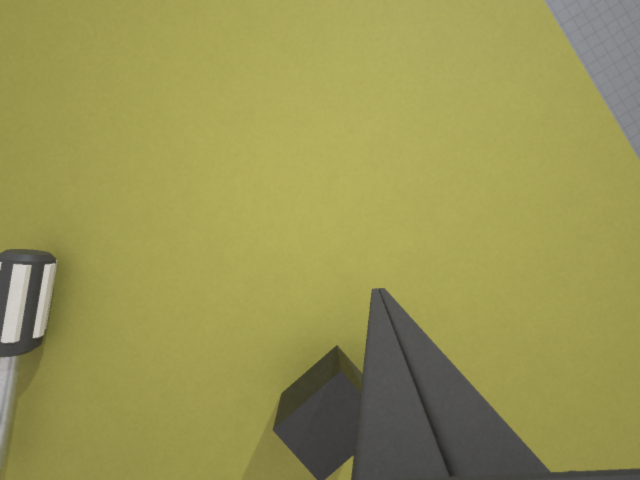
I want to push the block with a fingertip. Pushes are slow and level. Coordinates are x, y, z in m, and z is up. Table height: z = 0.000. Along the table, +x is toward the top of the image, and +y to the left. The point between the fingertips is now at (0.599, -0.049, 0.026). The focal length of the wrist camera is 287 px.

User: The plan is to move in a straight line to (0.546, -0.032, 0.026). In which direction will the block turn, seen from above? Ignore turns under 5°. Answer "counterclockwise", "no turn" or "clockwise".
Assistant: no turn

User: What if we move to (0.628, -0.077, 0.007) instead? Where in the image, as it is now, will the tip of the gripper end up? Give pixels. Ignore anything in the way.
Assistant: (417, 238)

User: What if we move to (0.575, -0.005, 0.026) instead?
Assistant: (296, 337)

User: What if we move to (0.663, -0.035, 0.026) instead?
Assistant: (352, 173)

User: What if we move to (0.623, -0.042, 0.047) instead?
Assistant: (372, 250)

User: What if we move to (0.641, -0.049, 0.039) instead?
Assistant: (383, 213)
